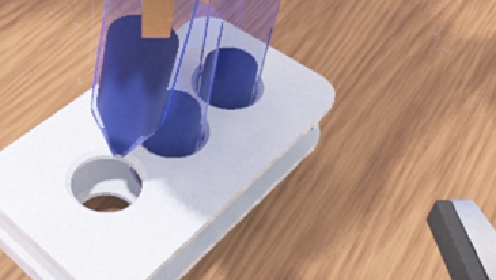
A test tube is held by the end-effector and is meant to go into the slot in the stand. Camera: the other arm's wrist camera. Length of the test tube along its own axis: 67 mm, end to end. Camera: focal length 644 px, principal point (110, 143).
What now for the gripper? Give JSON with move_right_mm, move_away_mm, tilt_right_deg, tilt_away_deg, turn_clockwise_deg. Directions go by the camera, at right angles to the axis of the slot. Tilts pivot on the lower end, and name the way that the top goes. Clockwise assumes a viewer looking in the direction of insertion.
{"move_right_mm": -3.0, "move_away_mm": -3.9, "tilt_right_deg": -6, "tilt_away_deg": 1, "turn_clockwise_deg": 0}
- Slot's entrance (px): (106, 179)
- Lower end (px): (119, 150)
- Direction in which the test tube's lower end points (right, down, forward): [-0.12, 0.63, 0.77]
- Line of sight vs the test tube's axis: 39.2°
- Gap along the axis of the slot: 0.7 cm
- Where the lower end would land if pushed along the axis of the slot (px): (118, 167)
